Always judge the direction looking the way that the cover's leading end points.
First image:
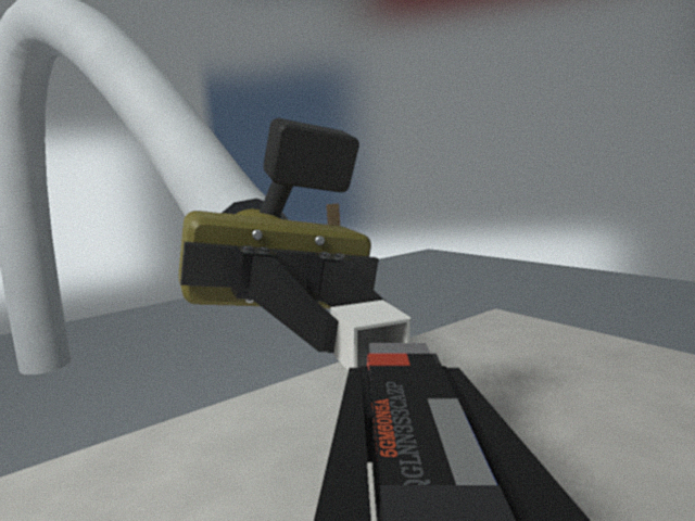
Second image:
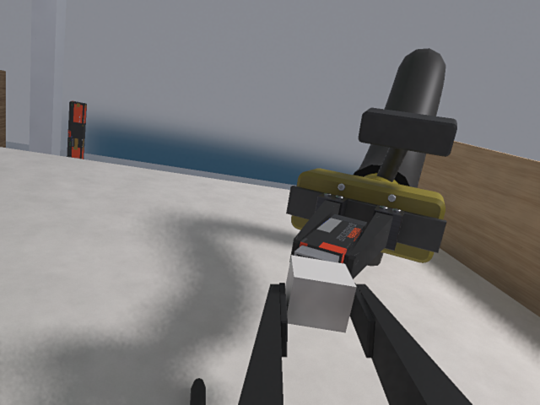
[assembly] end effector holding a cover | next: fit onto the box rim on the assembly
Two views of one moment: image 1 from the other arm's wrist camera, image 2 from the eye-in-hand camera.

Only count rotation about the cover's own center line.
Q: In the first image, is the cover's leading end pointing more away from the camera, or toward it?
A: Toward
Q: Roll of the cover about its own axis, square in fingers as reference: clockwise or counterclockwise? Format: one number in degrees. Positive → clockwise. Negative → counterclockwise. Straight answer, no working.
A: 10
